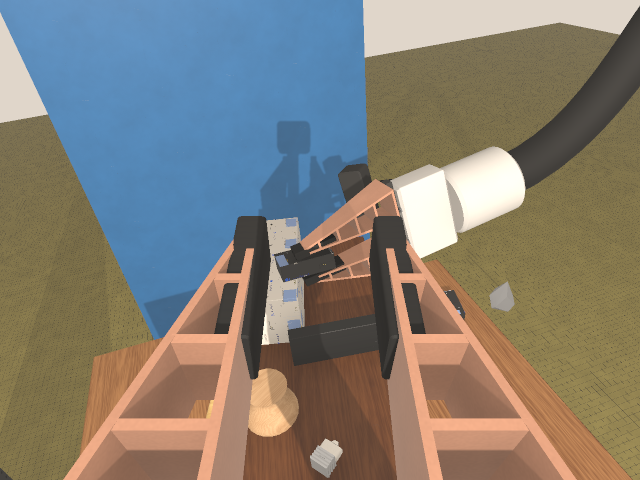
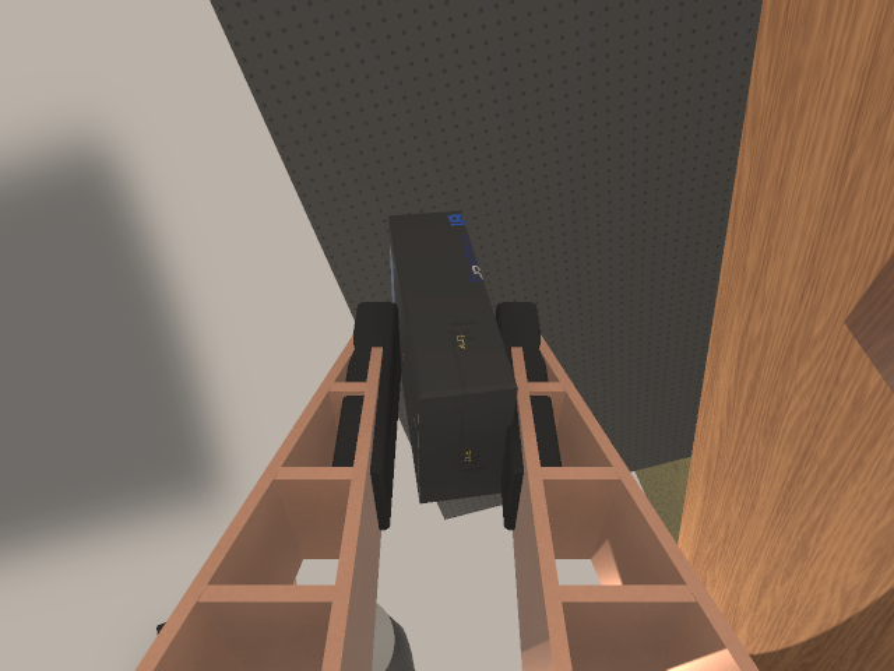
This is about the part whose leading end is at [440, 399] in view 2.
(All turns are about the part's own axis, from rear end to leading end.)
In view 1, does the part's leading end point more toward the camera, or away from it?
Toward
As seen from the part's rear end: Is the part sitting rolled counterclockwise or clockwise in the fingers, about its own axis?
Counterclockwise
